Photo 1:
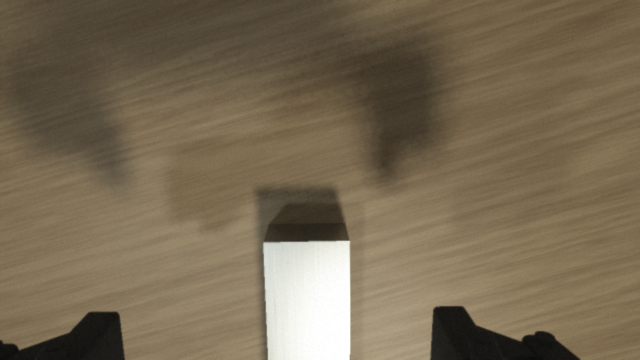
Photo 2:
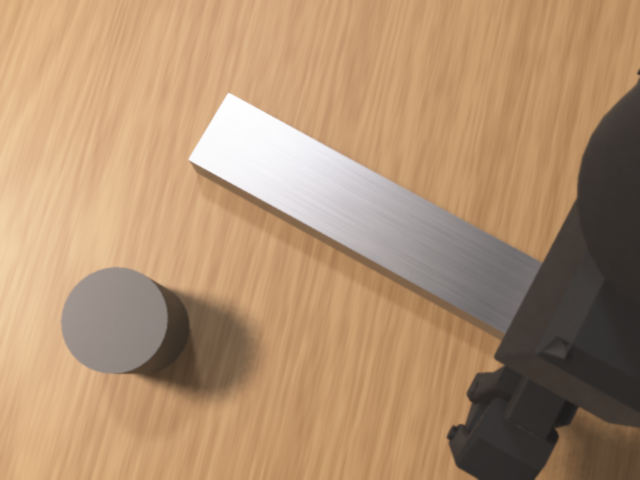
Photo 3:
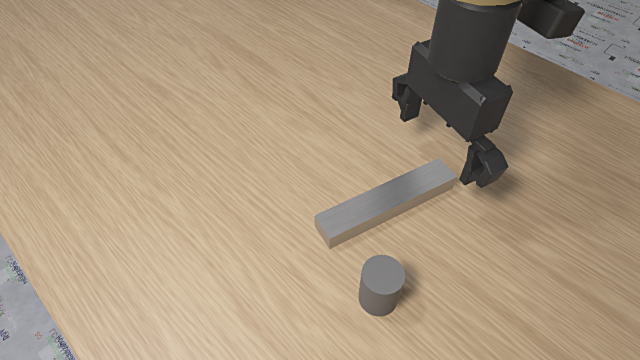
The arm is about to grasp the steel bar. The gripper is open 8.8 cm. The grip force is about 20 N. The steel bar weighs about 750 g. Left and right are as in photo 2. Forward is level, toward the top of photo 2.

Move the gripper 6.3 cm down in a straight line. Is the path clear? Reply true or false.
false
